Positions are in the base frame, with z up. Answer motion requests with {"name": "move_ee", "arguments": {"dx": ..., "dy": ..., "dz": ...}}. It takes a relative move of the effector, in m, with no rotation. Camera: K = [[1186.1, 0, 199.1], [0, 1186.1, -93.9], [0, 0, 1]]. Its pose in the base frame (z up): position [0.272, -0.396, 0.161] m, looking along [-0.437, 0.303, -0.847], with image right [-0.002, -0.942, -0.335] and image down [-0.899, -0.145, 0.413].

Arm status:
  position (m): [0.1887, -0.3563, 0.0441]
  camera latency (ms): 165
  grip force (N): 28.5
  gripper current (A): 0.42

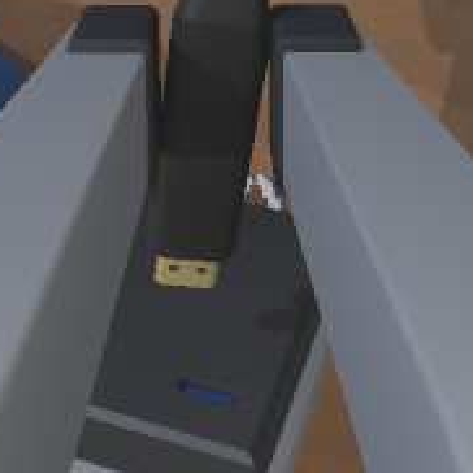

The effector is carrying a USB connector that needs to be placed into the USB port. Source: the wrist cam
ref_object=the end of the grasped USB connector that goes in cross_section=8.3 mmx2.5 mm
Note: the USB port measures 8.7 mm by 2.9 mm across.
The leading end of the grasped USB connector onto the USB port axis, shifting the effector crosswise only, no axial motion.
{"name": "move_ee", "arguments": {"dx": 0.0000, "dy": -0.0044, "dz": 0.0031}}
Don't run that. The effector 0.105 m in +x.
{"name": "move_ee", "arguments": {"dx": 0.1050, "dy": 0.0000, "dz": 0.0000}}
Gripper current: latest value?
0.42 A
